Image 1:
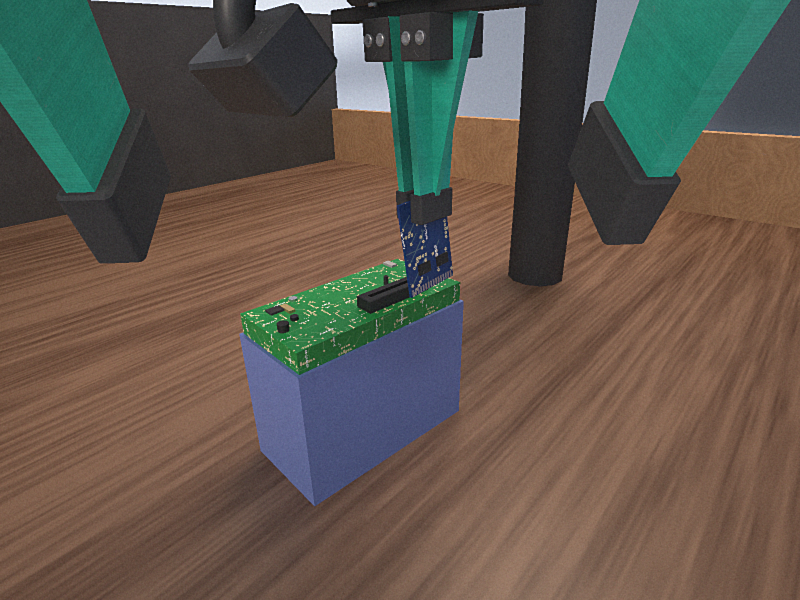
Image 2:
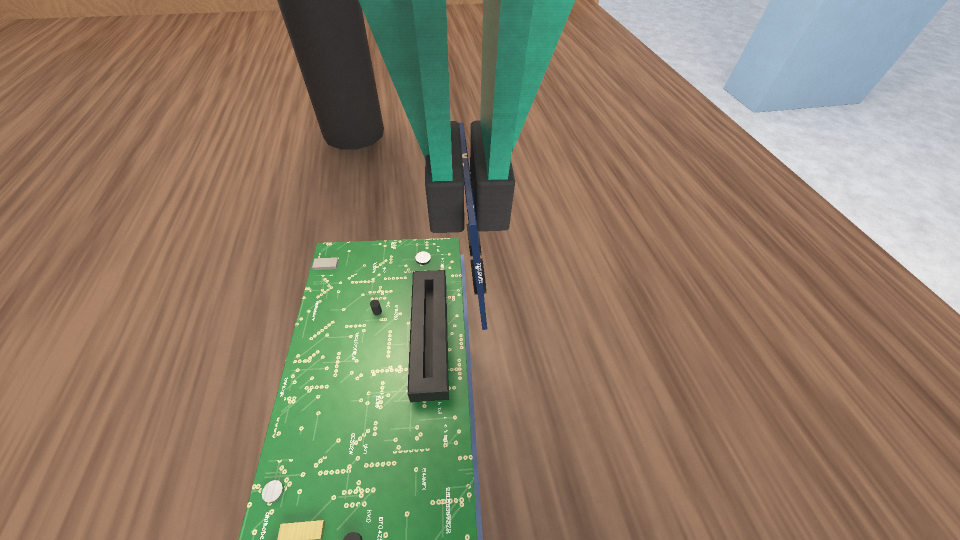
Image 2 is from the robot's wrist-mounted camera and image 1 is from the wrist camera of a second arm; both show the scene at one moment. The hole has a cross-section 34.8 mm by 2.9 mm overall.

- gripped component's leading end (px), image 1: (432, 286)
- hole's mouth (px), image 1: (393, 286)
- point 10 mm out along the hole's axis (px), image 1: (393, 270)
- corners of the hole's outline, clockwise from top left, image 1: (367, 295), (414, 277), (417, 278), (371, 297)
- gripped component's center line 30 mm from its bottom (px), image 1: (425, 233)
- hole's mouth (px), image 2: (428, 323)
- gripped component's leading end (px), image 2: (479, 284)
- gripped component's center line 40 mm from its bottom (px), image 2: (469, 198)
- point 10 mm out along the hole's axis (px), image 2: (425, 306)
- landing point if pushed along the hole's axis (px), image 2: (479, 286)
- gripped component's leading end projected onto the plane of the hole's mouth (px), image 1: (432, 288)
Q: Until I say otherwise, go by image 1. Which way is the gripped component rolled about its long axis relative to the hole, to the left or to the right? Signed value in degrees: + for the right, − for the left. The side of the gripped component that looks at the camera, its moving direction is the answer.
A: 1
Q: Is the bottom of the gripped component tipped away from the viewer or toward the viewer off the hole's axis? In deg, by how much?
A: toward, 1°
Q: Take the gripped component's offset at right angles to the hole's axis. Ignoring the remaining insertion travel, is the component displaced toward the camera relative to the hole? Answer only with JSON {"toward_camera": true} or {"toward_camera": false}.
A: {"toward_camera": true}
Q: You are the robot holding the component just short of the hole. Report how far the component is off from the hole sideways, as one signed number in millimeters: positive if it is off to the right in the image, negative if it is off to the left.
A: +21.3 mm
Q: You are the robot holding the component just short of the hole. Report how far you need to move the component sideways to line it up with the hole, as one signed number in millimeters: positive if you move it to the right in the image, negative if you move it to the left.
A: -21.3 mm
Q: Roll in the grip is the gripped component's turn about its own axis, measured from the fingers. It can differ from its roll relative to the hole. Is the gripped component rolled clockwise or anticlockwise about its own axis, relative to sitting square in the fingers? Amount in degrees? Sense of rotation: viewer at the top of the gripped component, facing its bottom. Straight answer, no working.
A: anticlockwise, 2°
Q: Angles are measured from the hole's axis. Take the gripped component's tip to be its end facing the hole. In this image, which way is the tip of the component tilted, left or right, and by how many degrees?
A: Right, 7 degrees
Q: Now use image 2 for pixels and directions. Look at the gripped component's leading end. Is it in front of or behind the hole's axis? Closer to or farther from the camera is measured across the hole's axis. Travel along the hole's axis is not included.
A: behind
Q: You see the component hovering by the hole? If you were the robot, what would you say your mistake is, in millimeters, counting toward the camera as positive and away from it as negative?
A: -13.3 mm
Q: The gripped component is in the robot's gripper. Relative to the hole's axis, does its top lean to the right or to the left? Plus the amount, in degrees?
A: left, 5°
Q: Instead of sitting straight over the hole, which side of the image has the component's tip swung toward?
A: Right
